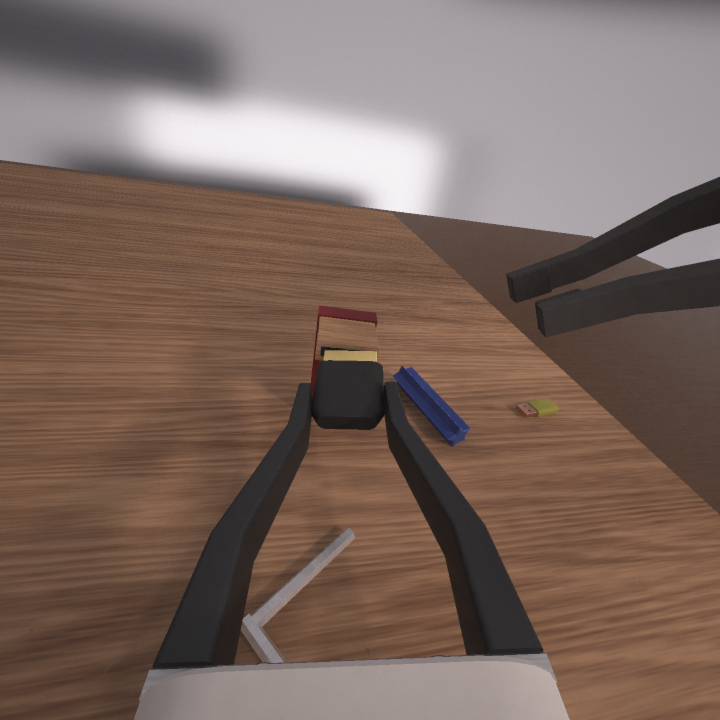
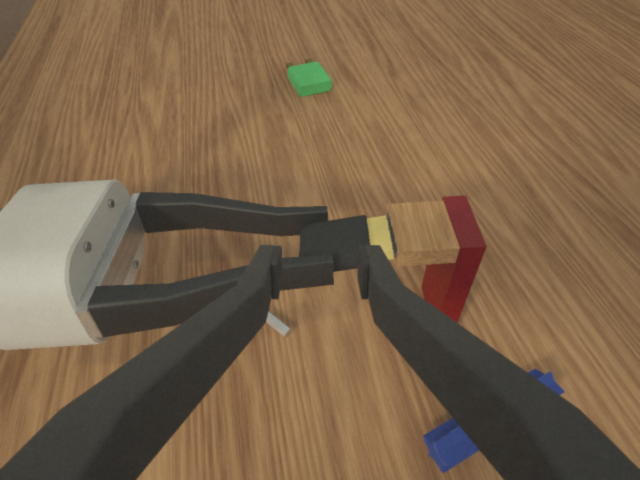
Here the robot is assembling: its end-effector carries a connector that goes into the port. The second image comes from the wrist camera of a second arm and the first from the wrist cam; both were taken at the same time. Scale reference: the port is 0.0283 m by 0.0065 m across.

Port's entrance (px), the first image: (346,354)
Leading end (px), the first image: (350,354)
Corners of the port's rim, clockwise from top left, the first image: (321,346), (373,352), (371,362), (320,356)
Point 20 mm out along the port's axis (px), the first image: (346,375)
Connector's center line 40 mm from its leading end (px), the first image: (347,413)
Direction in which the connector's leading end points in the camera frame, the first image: [0.02, -0.68, 0.73]
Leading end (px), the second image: (390,236)
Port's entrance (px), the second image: (391,234)
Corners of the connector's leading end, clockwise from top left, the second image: (386,215), (392,250), (394,259), (387,224)
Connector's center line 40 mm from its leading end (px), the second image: (312,248)
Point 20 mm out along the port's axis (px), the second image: (352,236)
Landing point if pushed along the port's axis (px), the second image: (392,236)
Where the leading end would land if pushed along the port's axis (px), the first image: (350,353)
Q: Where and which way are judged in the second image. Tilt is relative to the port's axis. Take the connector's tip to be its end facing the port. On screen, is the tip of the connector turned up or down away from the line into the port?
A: up
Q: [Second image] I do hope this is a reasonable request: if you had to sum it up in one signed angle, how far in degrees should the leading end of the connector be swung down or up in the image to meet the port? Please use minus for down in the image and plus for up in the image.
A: -5°
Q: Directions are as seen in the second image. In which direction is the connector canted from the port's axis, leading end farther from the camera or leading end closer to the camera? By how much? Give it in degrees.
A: Closer, 8°
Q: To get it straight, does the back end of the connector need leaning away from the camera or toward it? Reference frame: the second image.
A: Toward the camera
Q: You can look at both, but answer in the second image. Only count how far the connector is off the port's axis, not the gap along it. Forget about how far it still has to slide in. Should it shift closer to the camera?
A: No
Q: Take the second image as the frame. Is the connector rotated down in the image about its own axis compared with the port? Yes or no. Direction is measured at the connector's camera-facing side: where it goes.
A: No
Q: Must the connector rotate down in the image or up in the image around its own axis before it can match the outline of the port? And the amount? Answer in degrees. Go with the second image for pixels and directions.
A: Down, 9°
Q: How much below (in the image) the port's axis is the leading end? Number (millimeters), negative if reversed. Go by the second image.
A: +1
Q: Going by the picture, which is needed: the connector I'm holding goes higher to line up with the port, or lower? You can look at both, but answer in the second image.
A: higher
